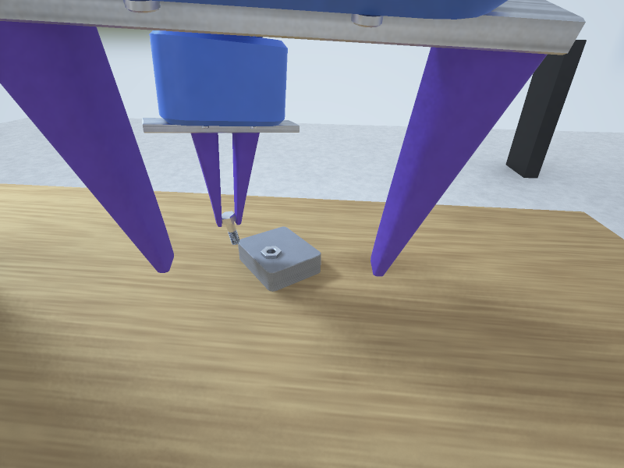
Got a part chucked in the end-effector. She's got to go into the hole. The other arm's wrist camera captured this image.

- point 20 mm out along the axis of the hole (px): (270, 231)
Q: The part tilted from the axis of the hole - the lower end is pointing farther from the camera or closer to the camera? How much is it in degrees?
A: farther, 2°
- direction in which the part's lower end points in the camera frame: [0.14, 0.83, 0.54]
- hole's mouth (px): (271, 250)
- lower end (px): (236, 242)
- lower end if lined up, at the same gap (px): (270, 241)
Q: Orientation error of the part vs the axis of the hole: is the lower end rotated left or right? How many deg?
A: right, 9°
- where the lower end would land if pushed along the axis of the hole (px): (237, 252)
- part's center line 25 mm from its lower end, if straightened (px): (233, 218)
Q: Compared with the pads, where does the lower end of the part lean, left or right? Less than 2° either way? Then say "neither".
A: right
